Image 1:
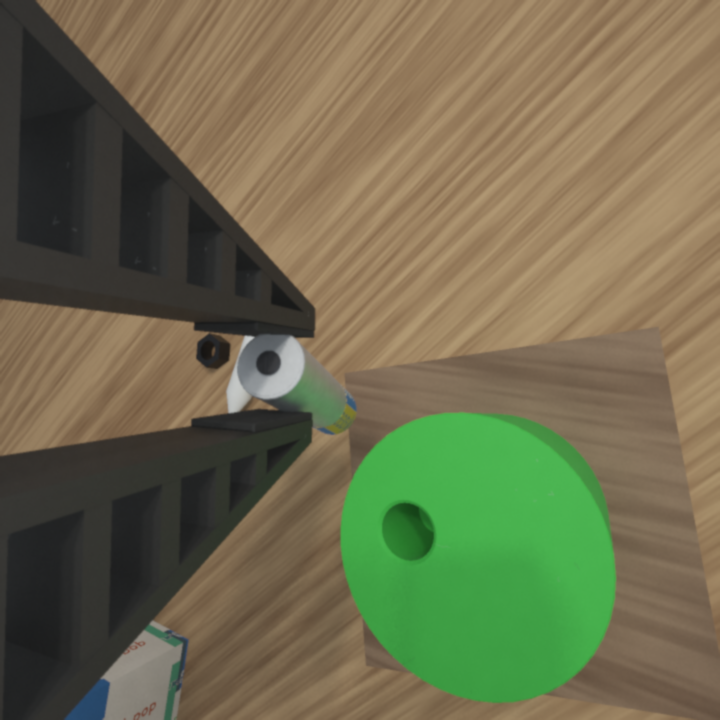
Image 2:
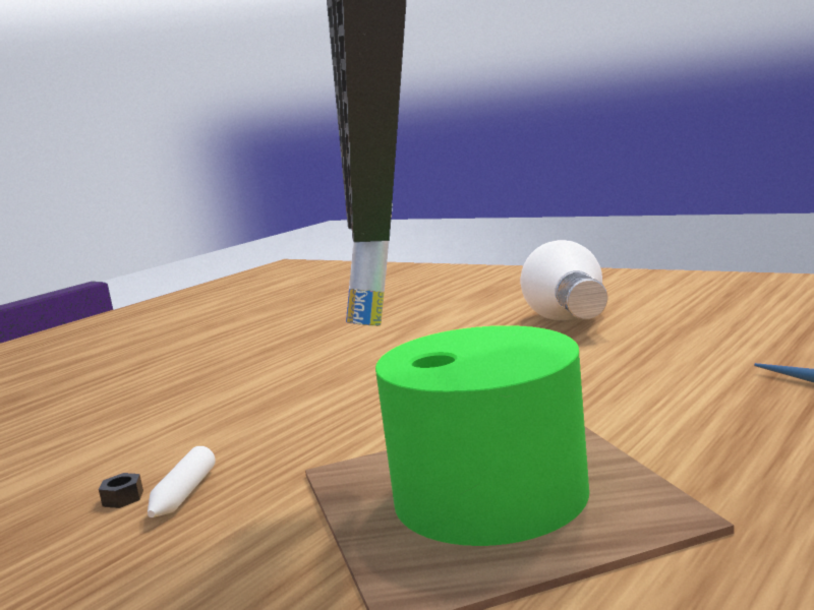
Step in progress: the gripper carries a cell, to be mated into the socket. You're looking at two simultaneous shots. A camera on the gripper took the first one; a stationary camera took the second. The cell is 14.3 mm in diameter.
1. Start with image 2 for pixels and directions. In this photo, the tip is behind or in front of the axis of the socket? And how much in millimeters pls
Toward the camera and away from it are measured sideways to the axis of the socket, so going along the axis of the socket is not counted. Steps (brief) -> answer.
Image 2: tip at [363, 324], socket at [432, 359]
Image 1: tip at [333, 411], socket at [405, 532]
Let g be the gap along the axis, d the offset away from image 2's camera, and s the offset to the right in image 2
s ≈ -24.8 mm
In image 2 it looks 17.4 mm out along the axis: 0.95 g + 0.31 d + 0.01 s = 17.4
In image 1 it looks 1.2 mm out along the axis: 0.42 g - 0.61 d - 0.67 s = 1.2
Solving: g = 8.4 mm, d = 31.1 mm
Final answer: 31.1 mm behind
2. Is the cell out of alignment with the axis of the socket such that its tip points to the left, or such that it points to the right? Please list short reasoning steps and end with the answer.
Tip at [363, 324]
30 mm back along its center line: [370, 250]
If it were straight, that would be at [353, 251]
The difference has a component of 16.9 px to the right
At about 2.51 px/mm, that's 16.9 / 2.51 = 6.7 mm
Its tail end leans asin(6.7 / 30) = 13° that way, so its tip points to the left
Final answer: left
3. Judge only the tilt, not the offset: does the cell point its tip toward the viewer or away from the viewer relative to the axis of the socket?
toward
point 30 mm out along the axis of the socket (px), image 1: [358, 560]
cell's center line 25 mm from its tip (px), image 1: [308, 392]
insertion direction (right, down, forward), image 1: [0.45, 0.11, 0.89]
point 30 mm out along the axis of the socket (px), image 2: [423, 280]
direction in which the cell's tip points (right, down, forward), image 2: [-0.10, 1.00, 0.02]
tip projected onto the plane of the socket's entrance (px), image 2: [366, 344]
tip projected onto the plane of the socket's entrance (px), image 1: [347, 411]
